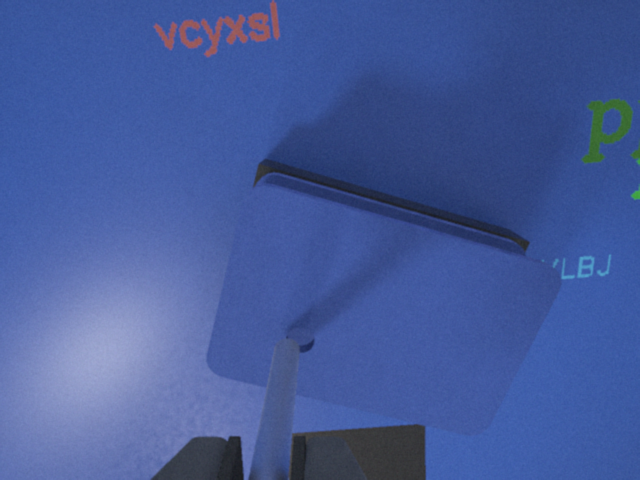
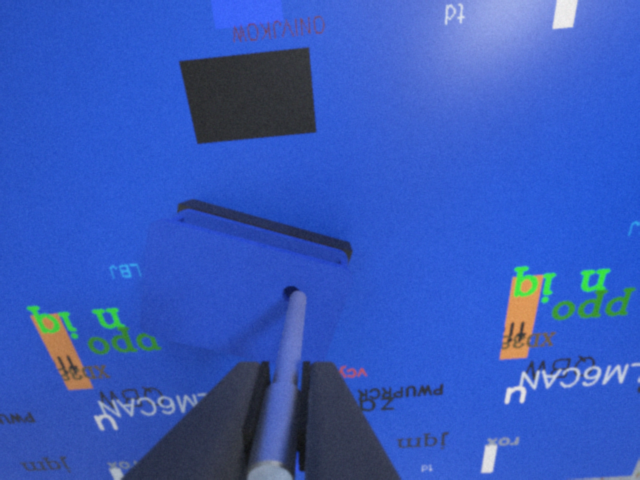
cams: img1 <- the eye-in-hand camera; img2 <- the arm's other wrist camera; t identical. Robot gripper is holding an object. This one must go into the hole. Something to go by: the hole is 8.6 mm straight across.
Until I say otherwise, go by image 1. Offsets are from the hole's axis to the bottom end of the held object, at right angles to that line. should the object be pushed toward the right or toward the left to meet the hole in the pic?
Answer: toward the right
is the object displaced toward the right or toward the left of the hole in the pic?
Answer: toward the left
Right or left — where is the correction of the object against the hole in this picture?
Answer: Right
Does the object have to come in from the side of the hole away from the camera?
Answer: Yes
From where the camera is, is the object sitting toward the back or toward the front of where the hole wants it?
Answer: back
